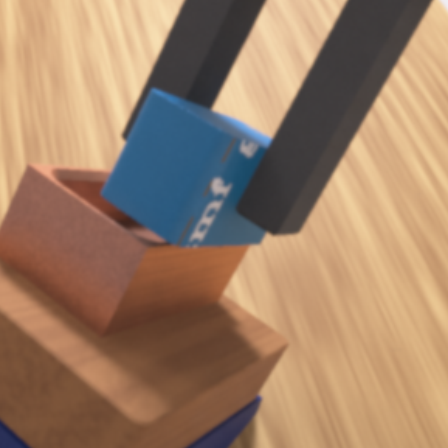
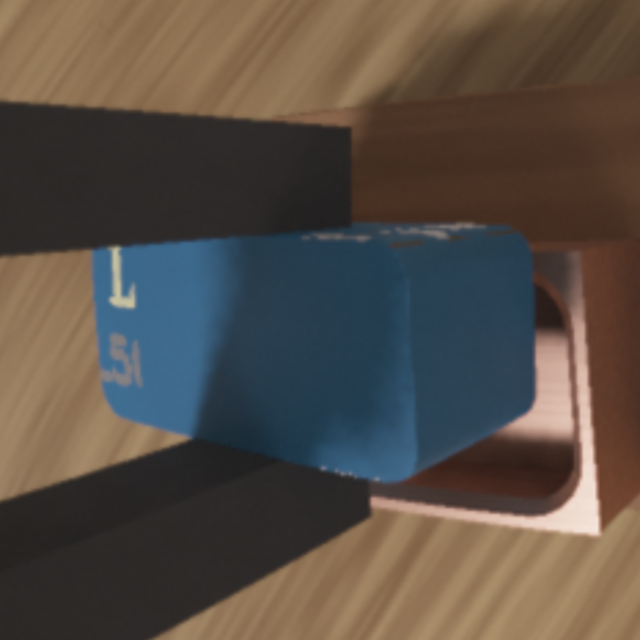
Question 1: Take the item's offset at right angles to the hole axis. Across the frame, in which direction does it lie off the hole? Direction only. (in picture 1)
right
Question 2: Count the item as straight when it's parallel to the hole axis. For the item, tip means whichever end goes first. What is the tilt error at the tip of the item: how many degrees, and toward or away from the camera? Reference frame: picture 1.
1.5° toward the camera
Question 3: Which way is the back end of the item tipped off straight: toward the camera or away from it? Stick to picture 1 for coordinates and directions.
The back end is tipped away from the camera.
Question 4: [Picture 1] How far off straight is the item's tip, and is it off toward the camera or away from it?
1.5°, toward the camera
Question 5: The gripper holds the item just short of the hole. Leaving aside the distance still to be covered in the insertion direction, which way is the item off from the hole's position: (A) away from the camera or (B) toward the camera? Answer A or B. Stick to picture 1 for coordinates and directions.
B
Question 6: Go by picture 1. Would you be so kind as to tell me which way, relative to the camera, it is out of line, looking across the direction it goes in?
Toward the camera
